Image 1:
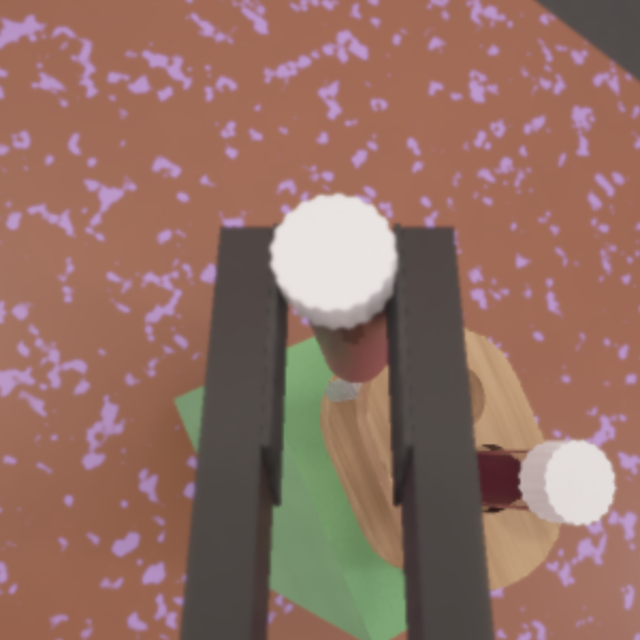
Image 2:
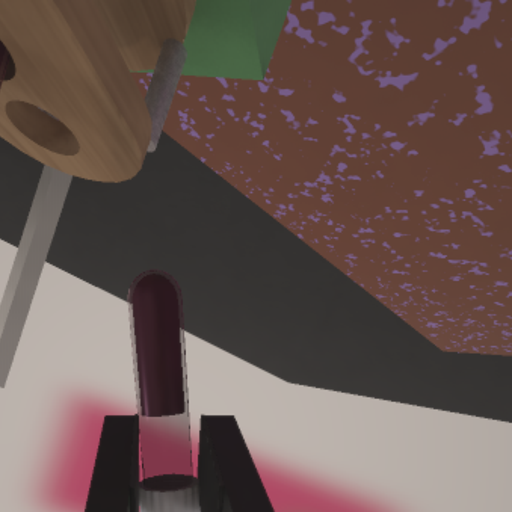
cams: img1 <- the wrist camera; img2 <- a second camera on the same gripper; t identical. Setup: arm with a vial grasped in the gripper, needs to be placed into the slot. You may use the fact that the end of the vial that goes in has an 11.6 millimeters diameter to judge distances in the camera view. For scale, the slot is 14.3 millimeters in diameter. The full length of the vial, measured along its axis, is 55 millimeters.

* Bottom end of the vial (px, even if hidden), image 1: (358, 357)
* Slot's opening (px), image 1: (455, 397)
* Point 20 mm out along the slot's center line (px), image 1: (506, 389)
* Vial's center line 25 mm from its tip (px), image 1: (349, 320)
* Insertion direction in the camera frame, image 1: [-0.34, 0.17, 0.93]
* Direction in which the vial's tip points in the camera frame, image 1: [0.08, 0.28, 0.96]
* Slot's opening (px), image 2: (43, 130)
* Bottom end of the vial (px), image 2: (152, 270)
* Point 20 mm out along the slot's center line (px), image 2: (10, 233)
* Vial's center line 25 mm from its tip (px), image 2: (161, 389)
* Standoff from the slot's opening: 15 mm
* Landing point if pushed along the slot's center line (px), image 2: (177, 198)
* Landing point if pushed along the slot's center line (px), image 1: (330, 366)

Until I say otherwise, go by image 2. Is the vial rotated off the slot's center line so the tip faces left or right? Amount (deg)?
25° left

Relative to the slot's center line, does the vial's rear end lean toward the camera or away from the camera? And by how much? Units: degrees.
0°

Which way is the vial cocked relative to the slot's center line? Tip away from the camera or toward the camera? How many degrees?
0°

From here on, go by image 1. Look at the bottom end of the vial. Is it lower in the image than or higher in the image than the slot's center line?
Higher

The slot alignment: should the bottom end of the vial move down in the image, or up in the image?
Down

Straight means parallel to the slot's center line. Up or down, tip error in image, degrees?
Down 11°

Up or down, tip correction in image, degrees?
Up 11°
